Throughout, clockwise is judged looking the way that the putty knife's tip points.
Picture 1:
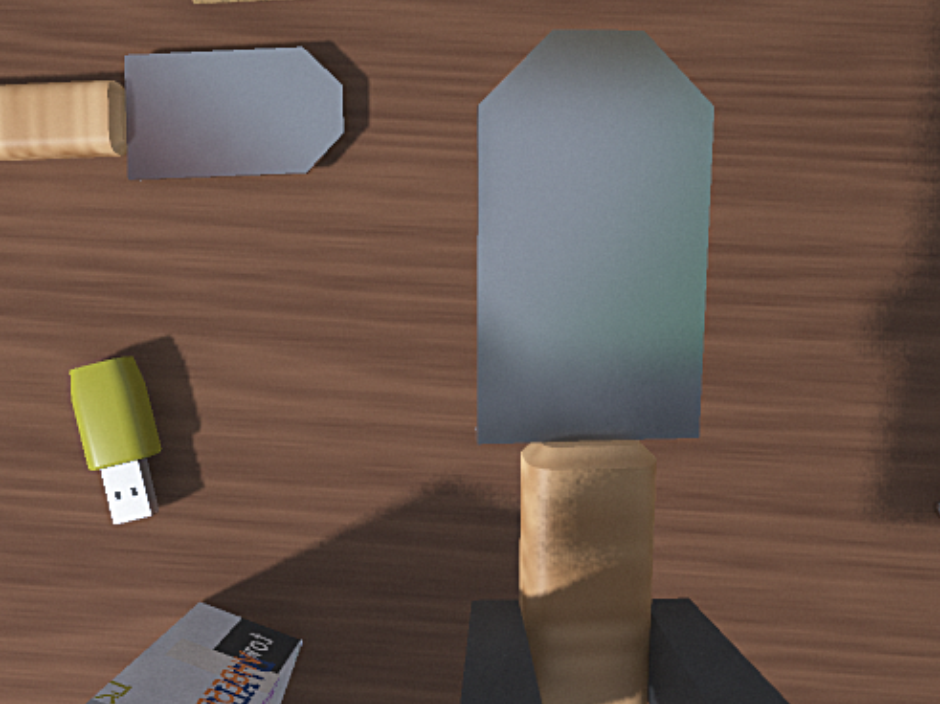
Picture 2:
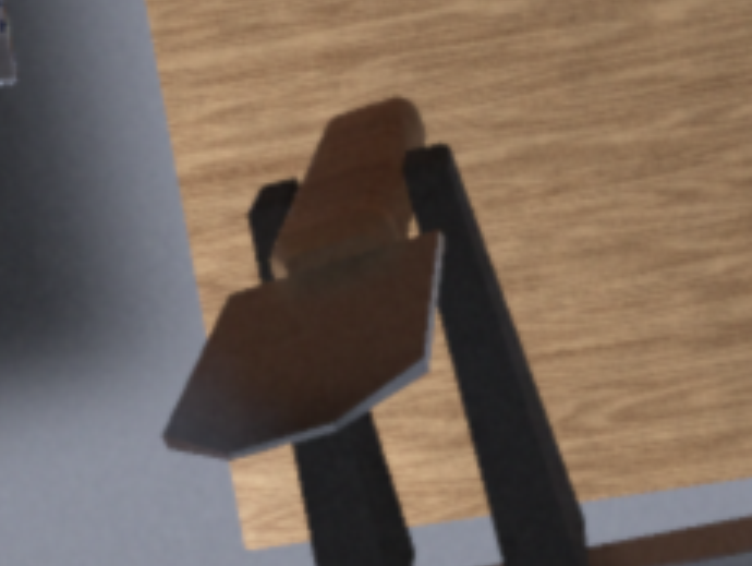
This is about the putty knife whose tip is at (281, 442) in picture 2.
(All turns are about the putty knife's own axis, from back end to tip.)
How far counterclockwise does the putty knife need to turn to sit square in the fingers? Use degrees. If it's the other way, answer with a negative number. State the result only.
4

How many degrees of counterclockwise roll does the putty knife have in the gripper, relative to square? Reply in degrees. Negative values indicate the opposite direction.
-4
